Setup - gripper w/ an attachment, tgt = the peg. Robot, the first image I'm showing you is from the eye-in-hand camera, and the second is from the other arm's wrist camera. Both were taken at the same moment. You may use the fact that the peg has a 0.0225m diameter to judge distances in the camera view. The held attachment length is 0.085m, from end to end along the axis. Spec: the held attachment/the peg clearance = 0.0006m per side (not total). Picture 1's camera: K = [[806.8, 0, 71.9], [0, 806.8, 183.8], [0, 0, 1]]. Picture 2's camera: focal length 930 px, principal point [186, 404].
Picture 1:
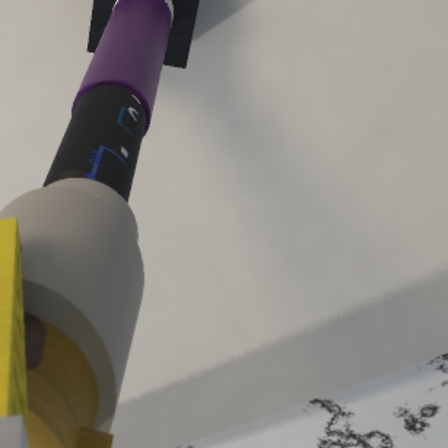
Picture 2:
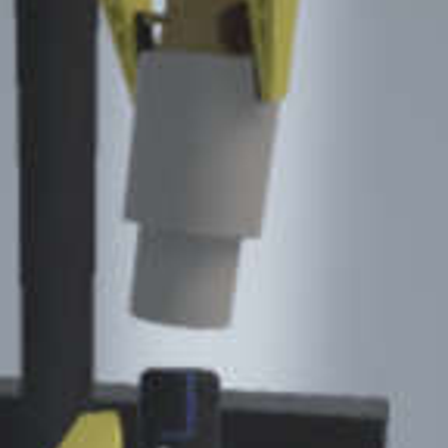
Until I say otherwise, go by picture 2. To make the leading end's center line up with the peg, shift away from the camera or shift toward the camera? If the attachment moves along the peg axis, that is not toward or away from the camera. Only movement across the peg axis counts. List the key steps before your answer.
Picture 2: leading end at [179, 319], peg at [179, 369]
Picture 1: leading end at [80, 231], peg at [79, 212]
Let g be the gap along the axis, d the offset away from picture 2's camera, and s the offset to the right in picture 2
s ≈ -0.5 mm
In picture 2 it looks 13.2 mm out along the axis: 1.0 g + 0.09 d = 13.2
In picture 1 it looks 4.3 mm out along the axis: 0.54 g + 0.81 d - 0.23 s = 4.3
Solving: g = 13.5 mm, d = -3.9 mm
Final answer: away
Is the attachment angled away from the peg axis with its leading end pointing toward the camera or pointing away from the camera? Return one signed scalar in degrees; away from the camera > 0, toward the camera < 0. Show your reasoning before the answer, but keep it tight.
If it were straight, the attachment would be seen about 88° from end-on
It's seen about 81° from end-on
Its tail end leans 88 - 81 = 7° toward the camera, so its leading end points away from the camera
Final answer: 7
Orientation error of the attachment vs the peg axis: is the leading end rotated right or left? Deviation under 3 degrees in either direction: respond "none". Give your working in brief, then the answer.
Leading end at [179, 319]
50 mm back along its center line: [204, 123]
If it were straight, that would be at [184, 124]
The difference has a component of 19.1 px right
At about 3.94 px/mm, that's 19.1 / 3.94 = 4.8 mm
Its tail end leans asin(4.8 / 50) = 6° that way, so its leading end points left
Final answer: left
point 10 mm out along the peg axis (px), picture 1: [73, 233]
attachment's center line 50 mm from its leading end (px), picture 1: [29, 343]
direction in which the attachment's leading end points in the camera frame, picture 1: [0.19, -0.34, 0.92]
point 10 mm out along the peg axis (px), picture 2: [180, 332]
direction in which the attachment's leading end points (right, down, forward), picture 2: [-0.13, 0.96, 0.25]
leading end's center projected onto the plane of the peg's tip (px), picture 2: [178, 370]
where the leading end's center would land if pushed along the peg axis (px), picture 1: [89, 202]
